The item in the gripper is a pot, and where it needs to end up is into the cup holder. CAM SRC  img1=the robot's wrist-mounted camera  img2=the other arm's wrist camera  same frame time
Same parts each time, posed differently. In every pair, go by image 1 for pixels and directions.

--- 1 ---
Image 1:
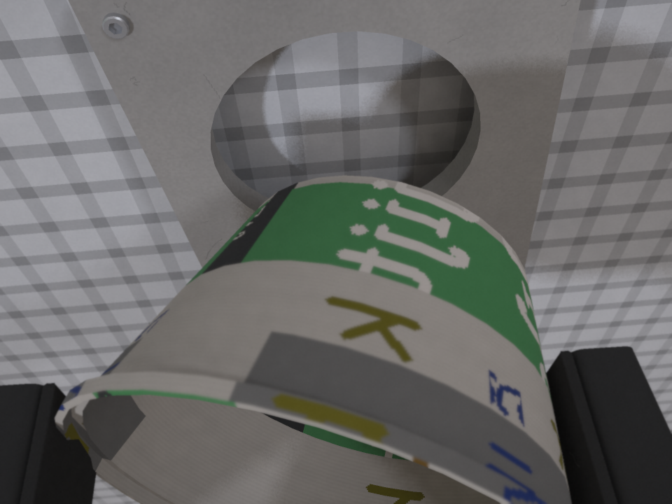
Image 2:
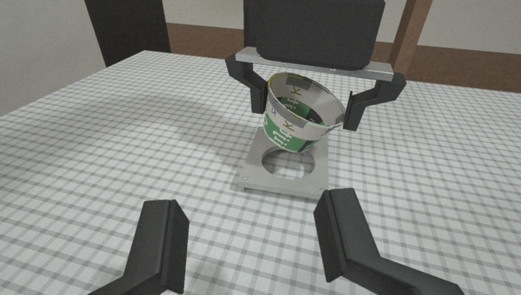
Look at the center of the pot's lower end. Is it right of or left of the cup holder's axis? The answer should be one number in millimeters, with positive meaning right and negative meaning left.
3
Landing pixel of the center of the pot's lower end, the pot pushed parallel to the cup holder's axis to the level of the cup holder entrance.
[363, 147]

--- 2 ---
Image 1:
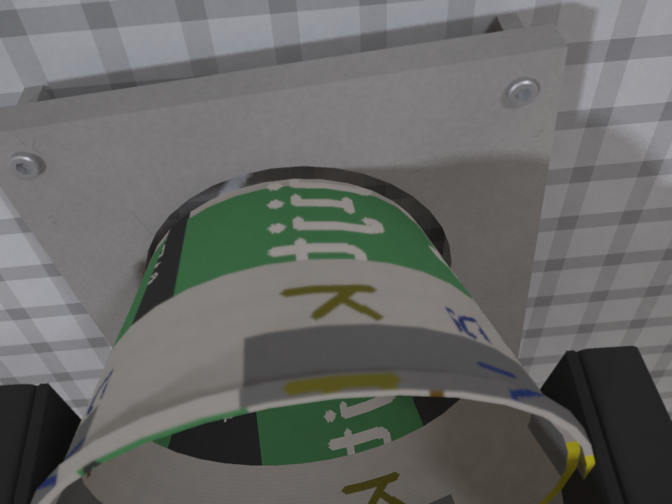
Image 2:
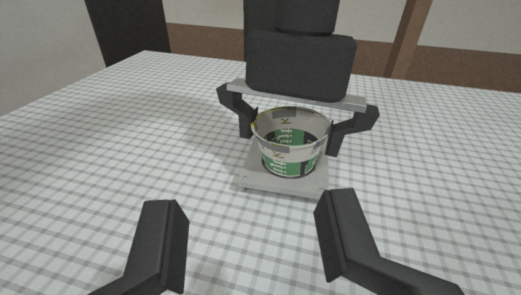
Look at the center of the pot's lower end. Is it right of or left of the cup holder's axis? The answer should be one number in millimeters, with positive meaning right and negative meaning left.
-1
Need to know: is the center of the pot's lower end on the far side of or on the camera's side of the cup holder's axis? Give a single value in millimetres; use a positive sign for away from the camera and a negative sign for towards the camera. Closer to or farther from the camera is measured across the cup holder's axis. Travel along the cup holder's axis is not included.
-2
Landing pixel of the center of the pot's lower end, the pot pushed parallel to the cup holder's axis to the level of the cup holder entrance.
[292, 273]

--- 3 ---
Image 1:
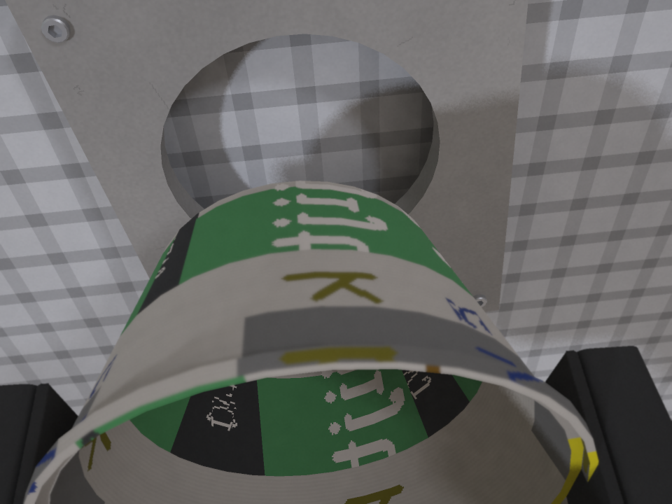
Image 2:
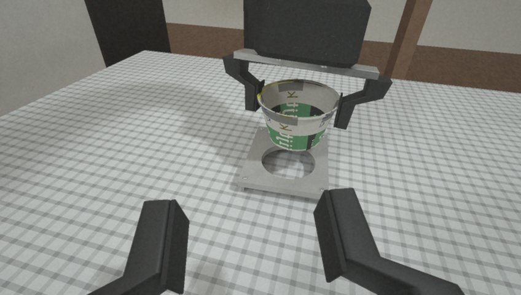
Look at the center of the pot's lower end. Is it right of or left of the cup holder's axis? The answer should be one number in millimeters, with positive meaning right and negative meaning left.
-2
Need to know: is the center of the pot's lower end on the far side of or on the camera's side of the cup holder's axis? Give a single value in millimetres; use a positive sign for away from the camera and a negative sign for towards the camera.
7
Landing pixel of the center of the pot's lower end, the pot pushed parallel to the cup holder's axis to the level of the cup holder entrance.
[292, 192]
